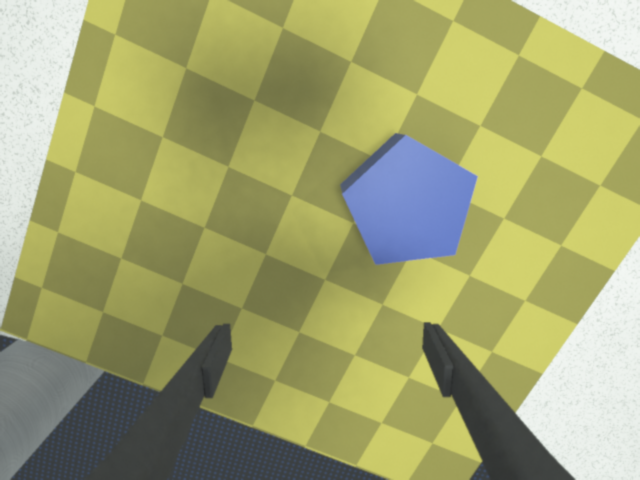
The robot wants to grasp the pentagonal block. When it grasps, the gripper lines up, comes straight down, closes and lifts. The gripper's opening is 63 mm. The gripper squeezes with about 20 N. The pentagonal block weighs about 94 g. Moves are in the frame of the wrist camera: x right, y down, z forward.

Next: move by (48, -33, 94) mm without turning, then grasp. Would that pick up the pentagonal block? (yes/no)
yes
